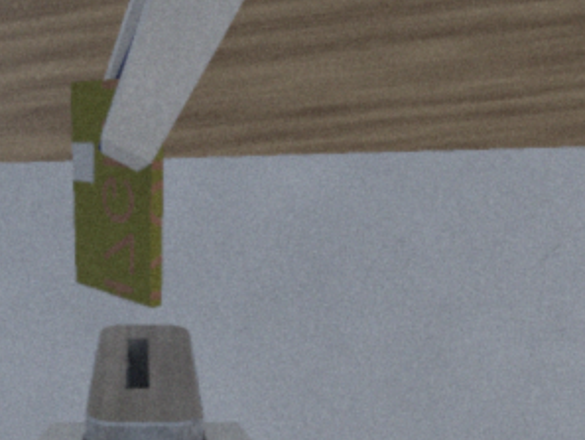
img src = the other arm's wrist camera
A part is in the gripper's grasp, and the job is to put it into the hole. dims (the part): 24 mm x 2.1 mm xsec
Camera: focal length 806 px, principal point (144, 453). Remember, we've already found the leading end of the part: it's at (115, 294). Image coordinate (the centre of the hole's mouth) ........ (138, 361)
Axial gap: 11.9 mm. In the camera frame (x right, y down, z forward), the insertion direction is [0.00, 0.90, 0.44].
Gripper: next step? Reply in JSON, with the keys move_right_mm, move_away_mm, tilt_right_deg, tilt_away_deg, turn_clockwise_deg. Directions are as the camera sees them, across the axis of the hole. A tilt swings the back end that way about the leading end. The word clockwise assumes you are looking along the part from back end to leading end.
{"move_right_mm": 3.6, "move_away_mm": 0.6, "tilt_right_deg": 0, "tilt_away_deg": -4, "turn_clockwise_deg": 33}
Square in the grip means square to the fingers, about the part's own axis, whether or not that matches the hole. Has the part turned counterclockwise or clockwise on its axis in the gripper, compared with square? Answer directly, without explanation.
counterclockwise
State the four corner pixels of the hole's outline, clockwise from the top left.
(128, 338), (148, 338), (149, 388), (125, 388)
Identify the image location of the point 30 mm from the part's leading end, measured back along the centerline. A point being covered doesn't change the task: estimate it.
(114, 94)
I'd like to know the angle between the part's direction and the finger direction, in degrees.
26°
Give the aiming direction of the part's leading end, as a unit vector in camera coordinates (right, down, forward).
[-0.01, 0.92, 0.38]
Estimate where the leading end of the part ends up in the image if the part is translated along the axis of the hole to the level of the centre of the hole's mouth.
(116, 362)
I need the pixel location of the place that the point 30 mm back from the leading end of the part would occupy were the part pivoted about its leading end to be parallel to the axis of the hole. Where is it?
(112, 94)
